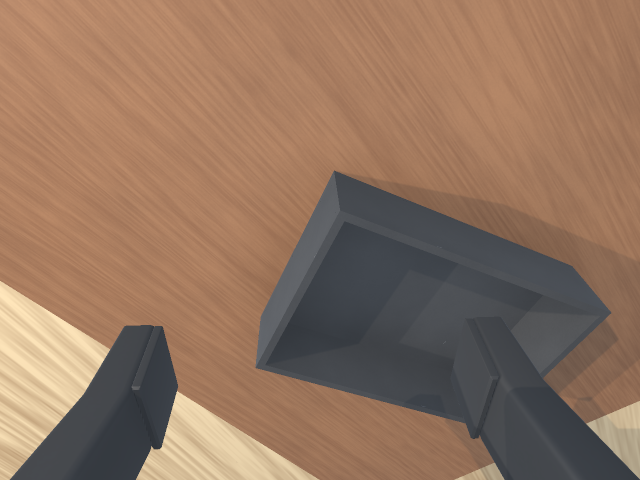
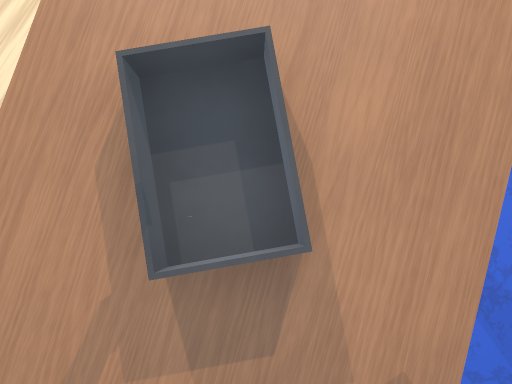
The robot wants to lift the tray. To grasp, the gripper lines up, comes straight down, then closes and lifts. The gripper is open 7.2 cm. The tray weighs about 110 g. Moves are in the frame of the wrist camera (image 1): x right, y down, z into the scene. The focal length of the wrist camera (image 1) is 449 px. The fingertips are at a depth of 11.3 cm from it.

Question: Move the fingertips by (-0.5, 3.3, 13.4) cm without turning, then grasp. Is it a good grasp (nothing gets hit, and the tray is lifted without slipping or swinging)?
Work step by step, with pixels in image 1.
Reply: Open fingertips: (243, 353) and (374, 349)
Their height above the table: 2.9 cm
Way in: clear.
The fingers overlap it by 1.0 cm from their tips.
Width at the pads: 3.4 cm
Once gripped, the pads press on it about 20° from head-on.
Weight: about 110 g
Center of mass: (417, 307), 8.1 cm horizontally from the middle of where it's gripped
The pads can hold that.
Answer: Yes.

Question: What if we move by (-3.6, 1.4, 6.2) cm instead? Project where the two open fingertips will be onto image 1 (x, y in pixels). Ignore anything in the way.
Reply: (131, 351) and (317, 346)

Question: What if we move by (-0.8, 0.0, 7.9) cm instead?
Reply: (214, 308) and (382, 304)

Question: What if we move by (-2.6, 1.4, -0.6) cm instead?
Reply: (52, 420) and (355, 411)

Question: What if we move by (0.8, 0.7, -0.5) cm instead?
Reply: (198, 393) and (495, 384)

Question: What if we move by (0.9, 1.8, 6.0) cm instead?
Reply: (246, 363) and (432, 358)

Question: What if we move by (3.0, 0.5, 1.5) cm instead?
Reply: (294, 359) and (544, 352)

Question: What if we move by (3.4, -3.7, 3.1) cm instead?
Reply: (308, 216) and (531, 213)
